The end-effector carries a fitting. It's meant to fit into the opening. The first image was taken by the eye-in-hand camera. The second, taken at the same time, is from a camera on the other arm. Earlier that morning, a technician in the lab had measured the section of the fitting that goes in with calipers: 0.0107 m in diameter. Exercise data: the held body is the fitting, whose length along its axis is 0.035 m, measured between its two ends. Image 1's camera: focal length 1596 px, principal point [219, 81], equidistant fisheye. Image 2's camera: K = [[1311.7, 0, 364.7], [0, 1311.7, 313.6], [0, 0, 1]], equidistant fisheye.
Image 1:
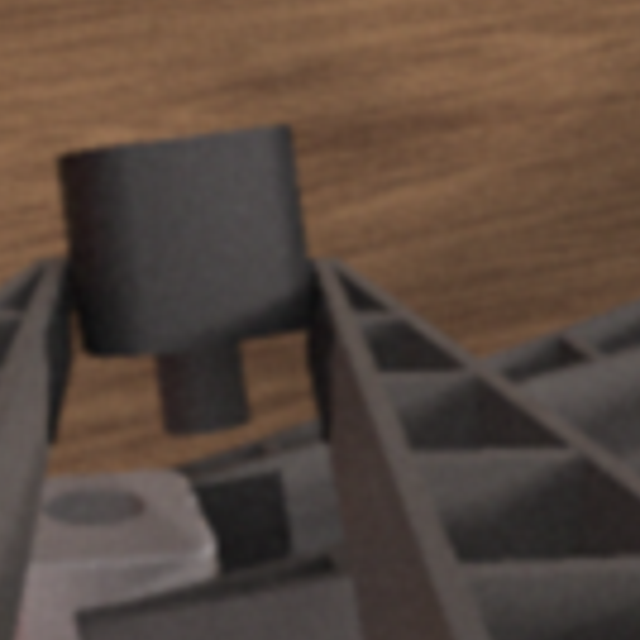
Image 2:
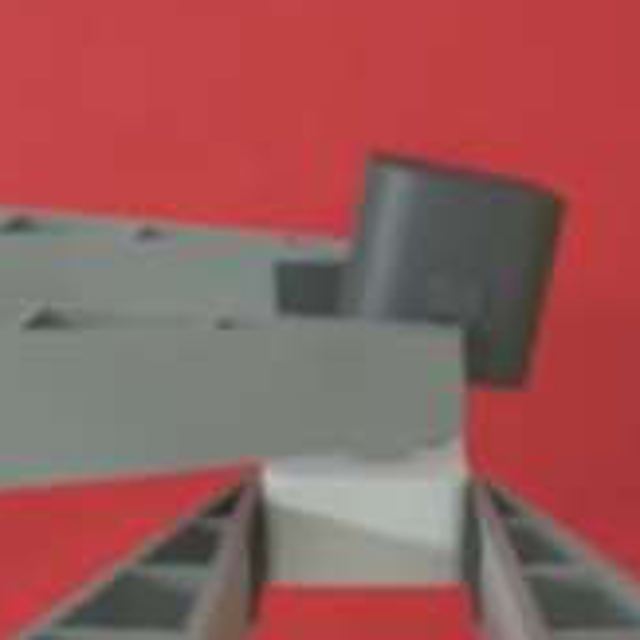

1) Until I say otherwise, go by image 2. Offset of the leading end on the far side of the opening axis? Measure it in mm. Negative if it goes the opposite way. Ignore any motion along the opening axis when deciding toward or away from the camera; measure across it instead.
-14.2

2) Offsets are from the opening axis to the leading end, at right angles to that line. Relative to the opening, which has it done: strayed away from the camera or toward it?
toward

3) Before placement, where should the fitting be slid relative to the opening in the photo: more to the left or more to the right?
It should be slid more to the left.

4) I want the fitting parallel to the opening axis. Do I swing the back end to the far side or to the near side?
Near side
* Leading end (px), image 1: [207, 427]
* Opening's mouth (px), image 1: [94, 507]
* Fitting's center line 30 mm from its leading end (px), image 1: [175, 180]
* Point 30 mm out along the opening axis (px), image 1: [84, 260]
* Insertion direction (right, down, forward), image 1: [0.02, 0.99, 0.11]
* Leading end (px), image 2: [410, 433]
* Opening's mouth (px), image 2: [380, 447]
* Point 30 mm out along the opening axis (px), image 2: [381, 243]
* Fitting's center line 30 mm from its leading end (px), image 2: [456, 210]
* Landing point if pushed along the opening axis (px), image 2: [410, 487]
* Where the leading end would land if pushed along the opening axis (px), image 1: [208, 487]

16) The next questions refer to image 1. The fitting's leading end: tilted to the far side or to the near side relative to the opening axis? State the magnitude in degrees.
Near side, 10 degrees

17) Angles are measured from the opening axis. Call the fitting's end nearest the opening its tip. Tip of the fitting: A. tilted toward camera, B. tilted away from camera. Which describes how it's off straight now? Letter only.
A
